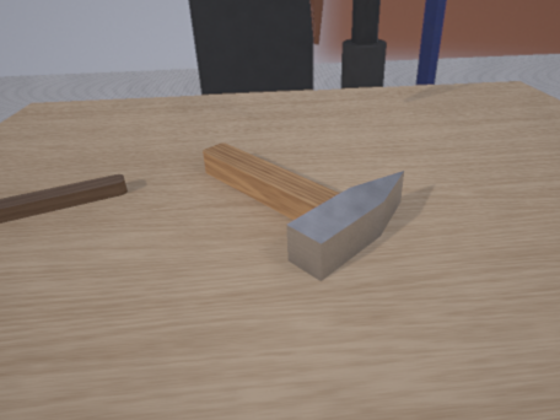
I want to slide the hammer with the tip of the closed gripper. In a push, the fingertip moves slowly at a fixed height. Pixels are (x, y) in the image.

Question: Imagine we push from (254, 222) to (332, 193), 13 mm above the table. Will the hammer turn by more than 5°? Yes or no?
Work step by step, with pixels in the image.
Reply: In the image, it goes mostly right.
The center of mass is at (341, 218).
The push's line passes above the center of mass.
Pushing right, above the center of mass, turns it clockwise.
Answer: Yes
